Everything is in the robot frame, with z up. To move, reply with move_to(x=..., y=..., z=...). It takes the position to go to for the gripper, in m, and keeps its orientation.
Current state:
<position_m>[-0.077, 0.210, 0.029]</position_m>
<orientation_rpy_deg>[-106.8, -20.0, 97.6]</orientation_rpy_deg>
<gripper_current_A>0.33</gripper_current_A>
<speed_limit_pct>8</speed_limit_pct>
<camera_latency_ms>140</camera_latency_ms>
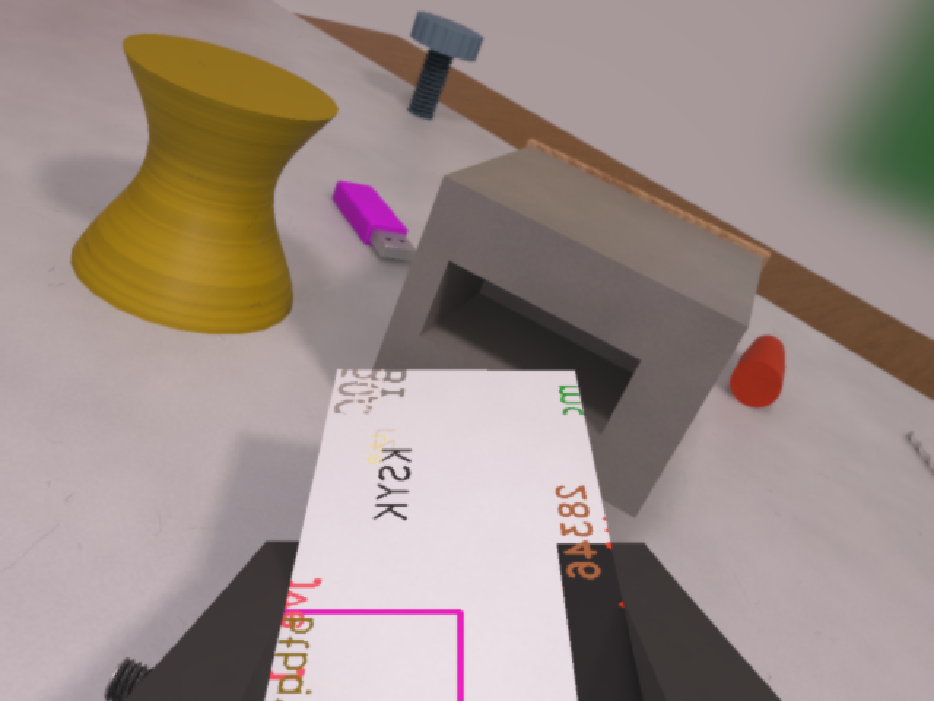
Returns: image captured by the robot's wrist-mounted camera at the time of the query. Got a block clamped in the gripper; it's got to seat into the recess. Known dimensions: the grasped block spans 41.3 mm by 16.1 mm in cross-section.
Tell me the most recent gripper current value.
0.33 A
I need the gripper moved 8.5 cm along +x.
move_to(x=0.008, y=0.210, z=0.029)
